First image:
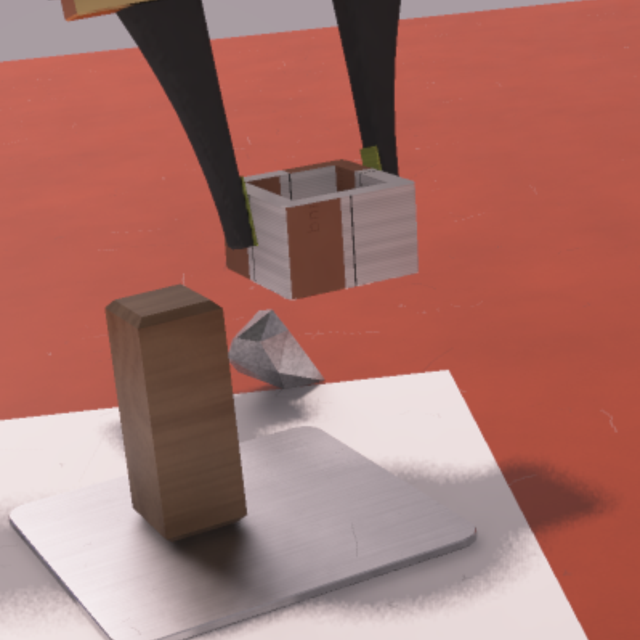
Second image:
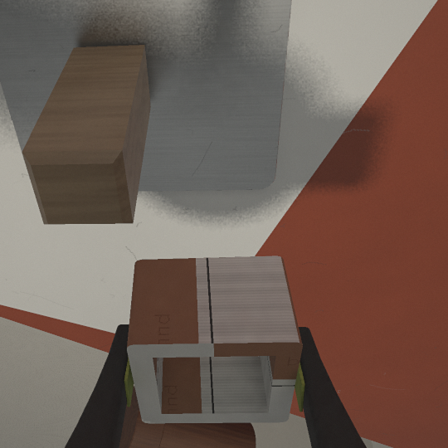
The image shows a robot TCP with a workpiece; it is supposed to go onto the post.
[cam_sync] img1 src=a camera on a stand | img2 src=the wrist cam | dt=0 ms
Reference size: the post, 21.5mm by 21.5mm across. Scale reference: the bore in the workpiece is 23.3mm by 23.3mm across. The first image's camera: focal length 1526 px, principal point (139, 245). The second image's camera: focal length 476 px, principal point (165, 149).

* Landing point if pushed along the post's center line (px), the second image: (208, 277)
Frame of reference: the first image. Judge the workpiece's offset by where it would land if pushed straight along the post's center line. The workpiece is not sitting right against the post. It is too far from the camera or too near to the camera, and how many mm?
Too near to the camera, by 14 mm.
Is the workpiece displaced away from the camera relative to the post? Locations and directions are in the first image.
No
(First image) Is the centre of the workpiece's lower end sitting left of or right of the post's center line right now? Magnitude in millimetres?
37 mm right
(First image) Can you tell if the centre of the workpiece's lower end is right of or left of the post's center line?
Right
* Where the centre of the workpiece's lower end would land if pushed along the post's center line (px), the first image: (323, 299)
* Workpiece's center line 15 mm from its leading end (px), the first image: (316, 205)
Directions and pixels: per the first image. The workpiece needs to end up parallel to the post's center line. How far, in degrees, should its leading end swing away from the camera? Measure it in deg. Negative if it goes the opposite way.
0
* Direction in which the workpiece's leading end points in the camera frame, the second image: [0.02, -0.60, 0.80]
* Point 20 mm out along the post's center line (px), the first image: (151, 218)
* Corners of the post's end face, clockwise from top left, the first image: (114, 299), (180, 283), (210, 299), (141, 316)
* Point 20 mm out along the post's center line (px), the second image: (56, 267)
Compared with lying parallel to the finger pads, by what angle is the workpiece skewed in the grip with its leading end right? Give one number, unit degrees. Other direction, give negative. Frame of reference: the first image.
-2
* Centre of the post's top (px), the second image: (78, 195)
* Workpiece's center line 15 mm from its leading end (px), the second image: (212, 362)
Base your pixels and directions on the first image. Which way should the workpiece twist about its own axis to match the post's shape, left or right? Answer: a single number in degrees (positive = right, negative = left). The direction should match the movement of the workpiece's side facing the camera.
0
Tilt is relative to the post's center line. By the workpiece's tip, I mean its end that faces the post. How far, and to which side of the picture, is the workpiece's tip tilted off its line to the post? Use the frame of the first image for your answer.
2° to the left
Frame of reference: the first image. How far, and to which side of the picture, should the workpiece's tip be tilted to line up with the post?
2° to the right
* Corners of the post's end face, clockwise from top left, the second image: (30, 165), (112, 163), (122, 223), (48, 224)
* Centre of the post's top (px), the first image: (161, 299)
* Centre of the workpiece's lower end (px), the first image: (320, 269)
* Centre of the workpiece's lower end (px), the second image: (209, 301)
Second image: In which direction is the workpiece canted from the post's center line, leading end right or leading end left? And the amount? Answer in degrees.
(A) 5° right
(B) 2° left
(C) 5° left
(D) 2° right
B
